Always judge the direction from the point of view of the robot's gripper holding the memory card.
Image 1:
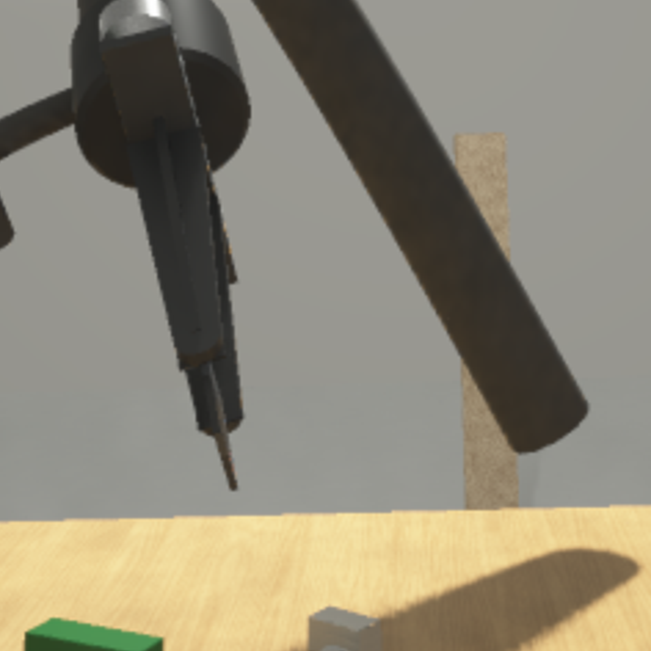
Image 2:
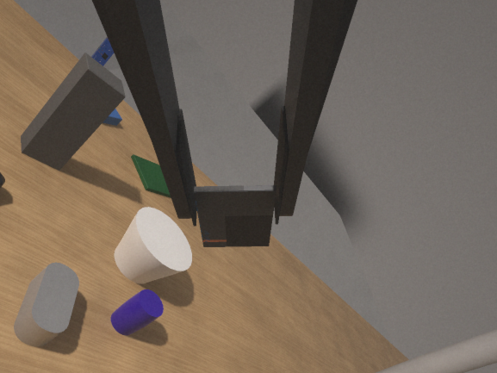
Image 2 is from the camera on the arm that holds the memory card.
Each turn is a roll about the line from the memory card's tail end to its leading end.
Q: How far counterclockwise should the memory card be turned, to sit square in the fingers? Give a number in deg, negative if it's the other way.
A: 0

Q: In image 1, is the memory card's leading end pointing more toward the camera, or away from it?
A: Toward
